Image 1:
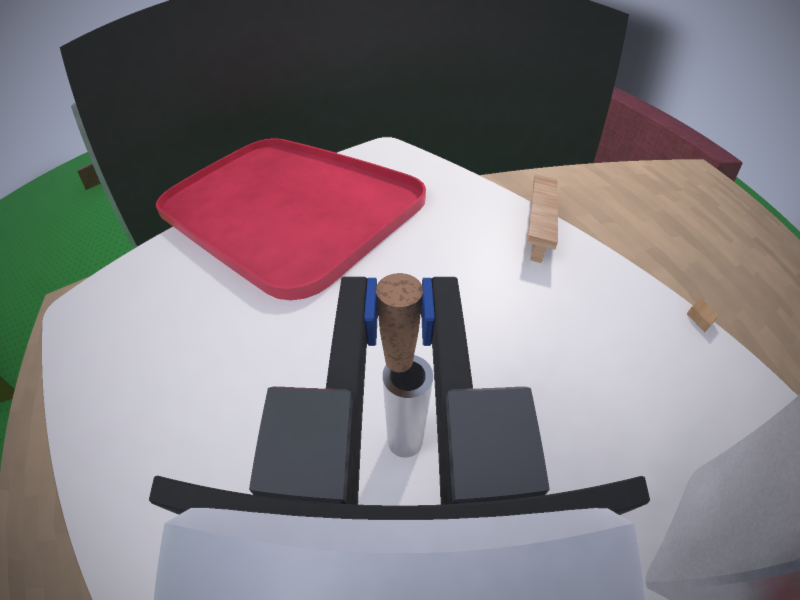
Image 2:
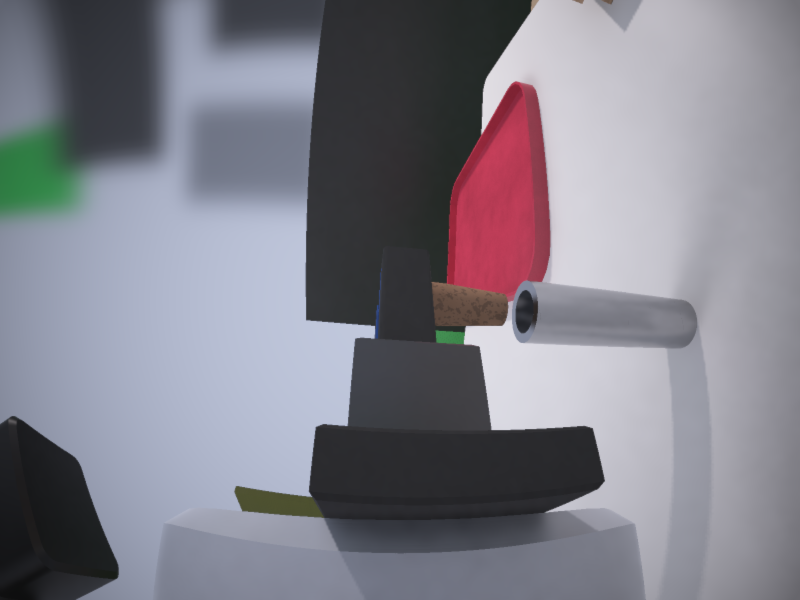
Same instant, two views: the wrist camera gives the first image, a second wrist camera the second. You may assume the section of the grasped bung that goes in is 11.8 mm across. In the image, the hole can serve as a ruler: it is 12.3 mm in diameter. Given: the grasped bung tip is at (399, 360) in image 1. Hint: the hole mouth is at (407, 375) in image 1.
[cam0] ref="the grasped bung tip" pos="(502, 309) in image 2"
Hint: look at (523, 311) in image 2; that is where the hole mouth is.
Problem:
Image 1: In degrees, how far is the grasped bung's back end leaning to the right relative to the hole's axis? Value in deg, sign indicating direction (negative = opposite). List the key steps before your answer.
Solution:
Tip at (399, 360)
30 mm back along its center line: (399, 300)
If it were straight, that would be at (399, 300)
The difference has a component of 0.4 px to the right
At about 3.66 px/mm, that's 0.4 / 3.66 = 0.1 mm
Its back end leans asin(0.1 / 30) = 0° that way
Final answer: 0
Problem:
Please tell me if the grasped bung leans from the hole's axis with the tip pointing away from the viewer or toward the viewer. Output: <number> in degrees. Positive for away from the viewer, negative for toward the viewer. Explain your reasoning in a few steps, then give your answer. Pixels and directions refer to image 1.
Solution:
Tip at (399, 360)
30 mm back along its center line: (399, 300)
If it were straight, that would be at (399, 300)
The difference has a component of 0.5 px away from the viewer
At about 2.72 px/mm, that's 0.5 / 2.72 = 0.2 mm
Its back end leans asin(0.2 / 30) = 0° that way
Final answer: 0
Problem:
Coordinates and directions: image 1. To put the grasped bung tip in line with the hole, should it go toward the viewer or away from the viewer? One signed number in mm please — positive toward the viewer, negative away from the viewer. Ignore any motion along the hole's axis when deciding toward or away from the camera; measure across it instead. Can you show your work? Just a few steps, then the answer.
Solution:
Image 1: tip at (399, 360), hole at (407, 375)
Image 2: tip at (502, 309), hole at (523, 311)
Let g be the gap along the axis, d the offset away from image 1's camera, and s the offset to the right in image 1
s ≈ -3.1 mm
In image 1 it looks 4.9 mm out along the axis: 0.51 g + 0.86 d + 0.02 s = 4.9
In image 2 it looks 6.4 mm out along the axis: 0.91 g + 0.27 d - 0.32 s = 6.4
Solving: g = 5.1 mm, d = 2.7 mm
Final answer: 2.7
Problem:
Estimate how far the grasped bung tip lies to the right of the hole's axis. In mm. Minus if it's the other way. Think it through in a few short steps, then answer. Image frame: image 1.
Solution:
Tip at (399, 360), hole at (407, 375)
Gap along the axis ≈ 5.1 mm
Pushed straight in, it lands at (399, 368)
Its miss has a component of 8.9 px to the left
Scale that way ≈ 2.88 px/mm
Offset = 8.9 / 2.88 = 3.1 mm
Final answer: -3.1
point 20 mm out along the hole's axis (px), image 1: (409, 341)
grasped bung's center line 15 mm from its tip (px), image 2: (452, 305)
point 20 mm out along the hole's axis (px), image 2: (456, 306)
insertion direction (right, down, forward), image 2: [0.99, 0.08, 0.09]
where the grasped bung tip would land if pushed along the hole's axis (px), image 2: (518, 311)
